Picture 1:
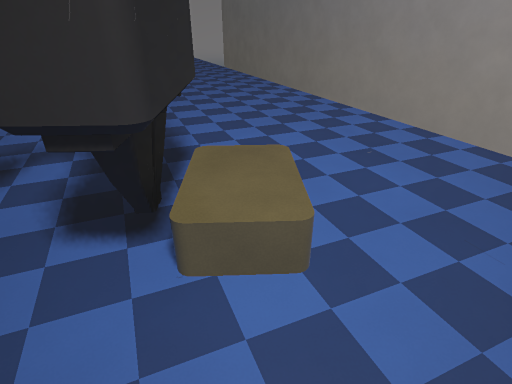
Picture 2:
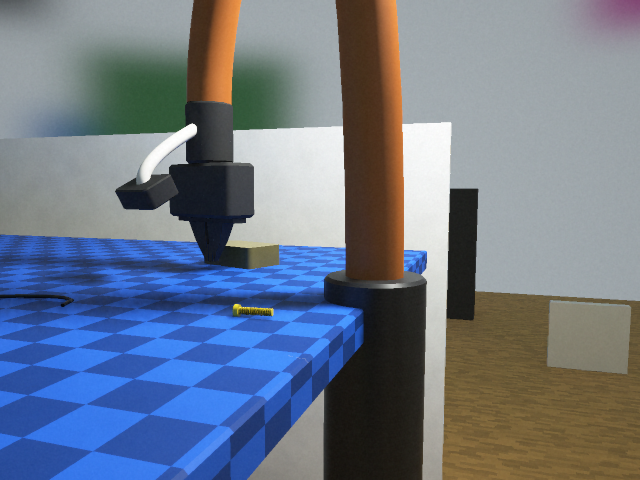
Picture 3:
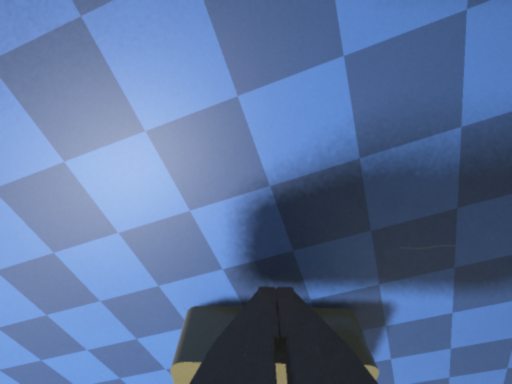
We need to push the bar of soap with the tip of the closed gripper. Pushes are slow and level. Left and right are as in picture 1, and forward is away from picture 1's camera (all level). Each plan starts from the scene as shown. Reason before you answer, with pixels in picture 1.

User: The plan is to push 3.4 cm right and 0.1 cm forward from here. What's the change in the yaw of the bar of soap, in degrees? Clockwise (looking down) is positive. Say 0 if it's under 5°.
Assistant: Center of mass: (242, 196)
Path: (148, 205) to (214, 204)
The line of the push goes through the center of mass.
That leaves almost no lever to turn it.
Answer: 0

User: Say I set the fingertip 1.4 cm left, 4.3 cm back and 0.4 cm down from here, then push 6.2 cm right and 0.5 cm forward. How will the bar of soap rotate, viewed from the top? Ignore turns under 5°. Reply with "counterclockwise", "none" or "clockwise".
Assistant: Center of mass: (242, 196)
Path: (82, 267) to (237, 258)
Looking along the push, its line passes 4.0 cm right of the center of mass.
Pushing on the right turns it counterclockwise.
Answer: counterclockwise

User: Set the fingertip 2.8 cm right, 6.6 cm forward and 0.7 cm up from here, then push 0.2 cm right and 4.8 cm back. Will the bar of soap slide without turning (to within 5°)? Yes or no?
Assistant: Center of mass: (242, 196)
Path: (216, 149) to (210, 179)
Looking along the push, its line passes 1.8 cm right of the center of mass.
Pushing on the right turns it counterclockwise.
Answer: No

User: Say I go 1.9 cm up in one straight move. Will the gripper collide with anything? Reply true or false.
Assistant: Path of the gripper's tip: (148, 205) to (142, 172)
Height above the table: 0.9 cm to 2.8 cm
Nothing is in the way.
Answer: false

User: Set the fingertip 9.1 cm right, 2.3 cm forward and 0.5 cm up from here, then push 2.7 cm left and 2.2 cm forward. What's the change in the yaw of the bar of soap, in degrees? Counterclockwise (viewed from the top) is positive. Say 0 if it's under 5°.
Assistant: Center of mass: (242, 196)
Path: (316, 177) to (268, 163)
Looking along the push, its line passes 4.3 cm right of the center of mass.
Pushing on the right turns it counterclockwise.
Answer: 19
